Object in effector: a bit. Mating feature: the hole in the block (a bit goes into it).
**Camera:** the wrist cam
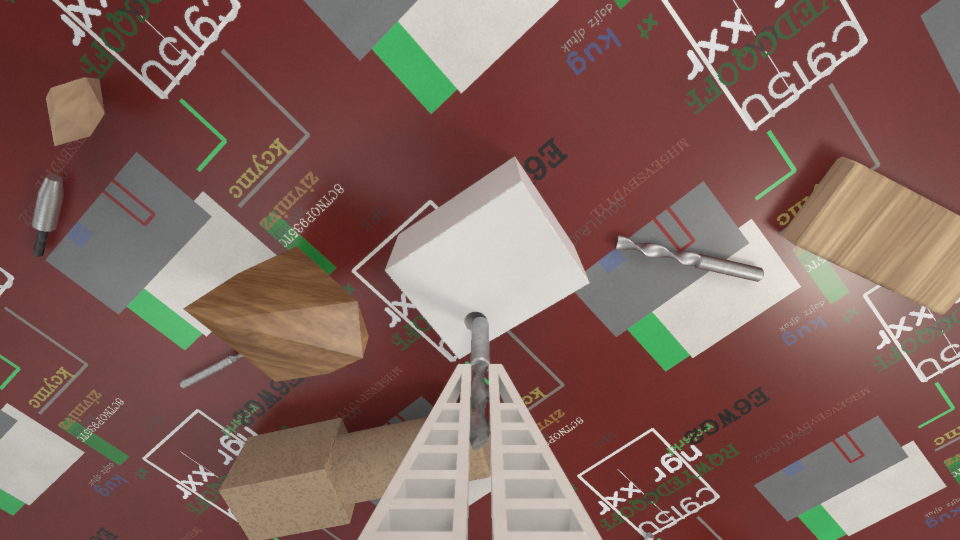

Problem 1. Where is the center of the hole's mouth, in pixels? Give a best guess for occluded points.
[475, 322]

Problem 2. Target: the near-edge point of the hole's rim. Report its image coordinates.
[475, 312]

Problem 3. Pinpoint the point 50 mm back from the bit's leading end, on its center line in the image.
[480, 412]

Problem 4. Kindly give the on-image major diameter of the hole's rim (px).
23 px

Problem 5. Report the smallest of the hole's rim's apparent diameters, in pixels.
20 px

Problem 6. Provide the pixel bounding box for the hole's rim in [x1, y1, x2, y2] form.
[464, 312, 486, 331]

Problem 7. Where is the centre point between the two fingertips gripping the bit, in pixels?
[480, 370]

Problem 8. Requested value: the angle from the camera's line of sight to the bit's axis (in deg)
28°

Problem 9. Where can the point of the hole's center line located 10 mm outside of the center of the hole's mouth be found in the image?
[475, 336]

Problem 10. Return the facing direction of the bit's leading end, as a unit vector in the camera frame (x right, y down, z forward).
[0.00, -0.38, 0.92]

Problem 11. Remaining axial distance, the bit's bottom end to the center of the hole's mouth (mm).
2.4 mm

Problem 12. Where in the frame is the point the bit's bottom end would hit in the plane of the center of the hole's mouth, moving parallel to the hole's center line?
[480, 320]

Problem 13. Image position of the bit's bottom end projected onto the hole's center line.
[475, 325]

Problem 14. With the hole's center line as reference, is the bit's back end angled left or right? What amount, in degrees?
0°

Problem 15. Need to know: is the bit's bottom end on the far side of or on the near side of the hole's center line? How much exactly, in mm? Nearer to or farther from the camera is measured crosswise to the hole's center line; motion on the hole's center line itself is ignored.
Near side, 0.8 mm

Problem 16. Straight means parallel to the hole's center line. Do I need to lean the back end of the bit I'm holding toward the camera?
No.

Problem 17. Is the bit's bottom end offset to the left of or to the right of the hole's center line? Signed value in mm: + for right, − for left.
+1.7

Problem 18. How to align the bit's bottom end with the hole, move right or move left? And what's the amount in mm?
Left, 1.7 mm
